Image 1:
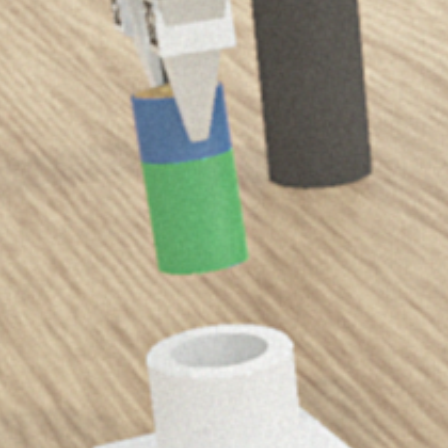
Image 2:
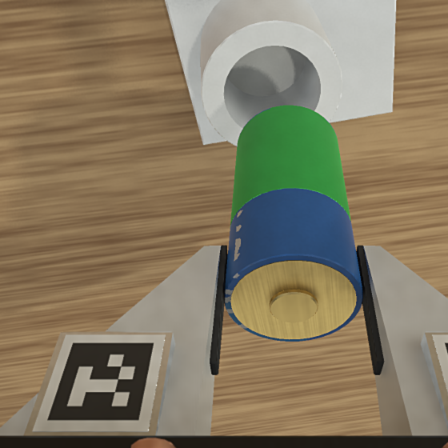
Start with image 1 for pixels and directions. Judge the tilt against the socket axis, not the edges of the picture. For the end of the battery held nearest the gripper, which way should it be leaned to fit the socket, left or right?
right
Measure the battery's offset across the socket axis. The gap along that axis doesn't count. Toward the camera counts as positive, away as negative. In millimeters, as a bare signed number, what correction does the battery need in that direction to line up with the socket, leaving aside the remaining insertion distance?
-1
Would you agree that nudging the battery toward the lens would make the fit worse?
Yes
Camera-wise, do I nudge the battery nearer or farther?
farther
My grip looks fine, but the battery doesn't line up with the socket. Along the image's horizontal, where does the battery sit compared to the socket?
To the left of it.
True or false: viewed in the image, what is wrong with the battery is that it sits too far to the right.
False
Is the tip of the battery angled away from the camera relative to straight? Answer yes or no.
no
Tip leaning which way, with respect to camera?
Toward the camera.
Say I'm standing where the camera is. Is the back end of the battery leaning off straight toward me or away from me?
Away
